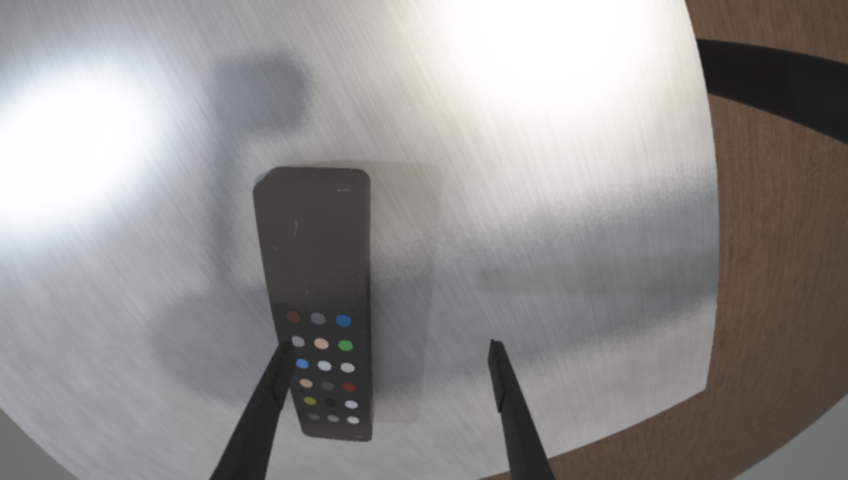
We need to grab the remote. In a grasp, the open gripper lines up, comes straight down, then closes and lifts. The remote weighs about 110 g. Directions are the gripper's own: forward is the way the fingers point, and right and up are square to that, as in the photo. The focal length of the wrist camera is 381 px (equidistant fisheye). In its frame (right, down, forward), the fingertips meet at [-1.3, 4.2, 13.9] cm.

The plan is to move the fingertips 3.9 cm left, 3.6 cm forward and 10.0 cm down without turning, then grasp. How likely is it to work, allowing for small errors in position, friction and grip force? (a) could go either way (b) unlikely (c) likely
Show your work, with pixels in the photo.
Open fingertips: [283, 415] and [398, 421]
Their height above the table: 1.1 cm
Way in: clear.
The fingers overlap it by 0.7 cm from their tips.
Width at the pads: 4.5 cm
Once gripped, the pads press on it head-on.
Weight: about 110 g
Center of mass: [325, 336], 7.2 cm horizontally from the middle of where it's gripped
The pads can hold that.
Answer: c
